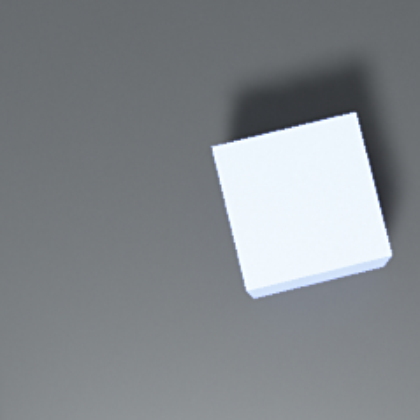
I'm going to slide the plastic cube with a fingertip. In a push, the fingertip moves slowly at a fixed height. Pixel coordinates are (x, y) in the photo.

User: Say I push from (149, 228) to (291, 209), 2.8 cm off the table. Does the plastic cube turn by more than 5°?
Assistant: No.

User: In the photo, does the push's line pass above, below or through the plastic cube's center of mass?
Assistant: Through it

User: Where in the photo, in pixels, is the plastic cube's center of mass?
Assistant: (302, 210)
